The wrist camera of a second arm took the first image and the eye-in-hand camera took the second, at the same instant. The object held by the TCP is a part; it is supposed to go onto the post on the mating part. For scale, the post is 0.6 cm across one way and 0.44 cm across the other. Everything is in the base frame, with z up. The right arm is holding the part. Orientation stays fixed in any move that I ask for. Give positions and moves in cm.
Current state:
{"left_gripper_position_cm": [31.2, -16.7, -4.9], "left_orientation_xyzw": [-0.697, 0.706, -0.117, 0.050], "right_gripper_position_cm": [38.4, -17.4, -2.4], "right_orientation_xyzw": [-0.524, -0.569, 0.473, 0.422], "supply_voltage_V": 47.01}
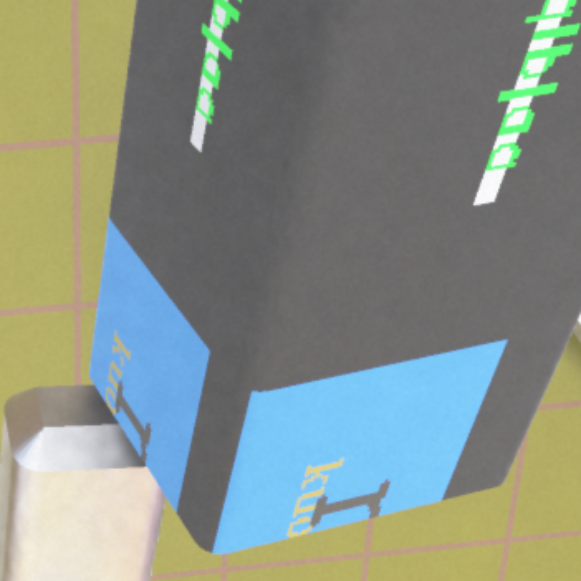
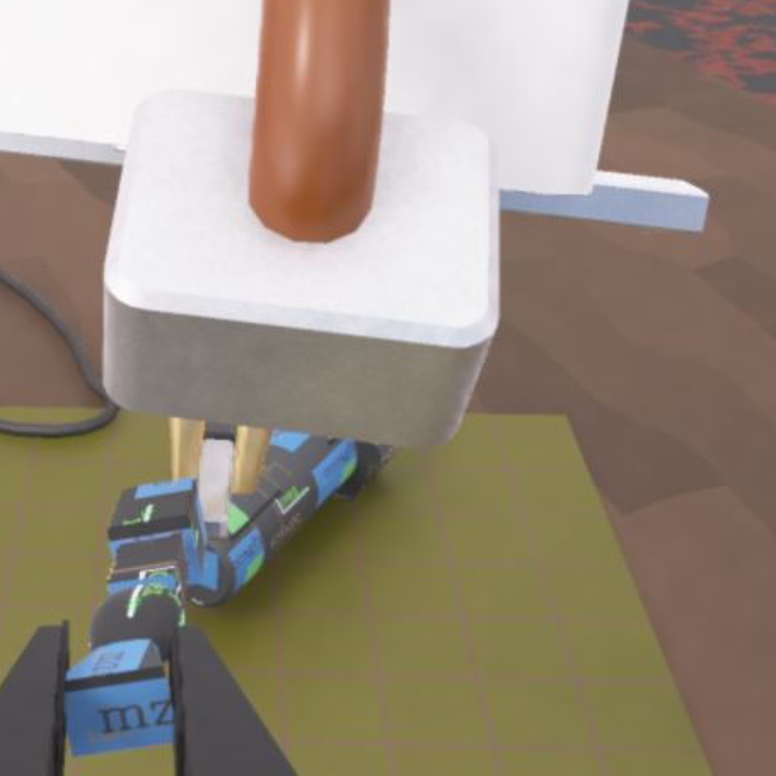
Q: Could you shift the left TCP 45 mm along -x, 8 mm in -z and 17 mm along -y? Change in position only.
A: [-4.5, -1.7, -0.8]
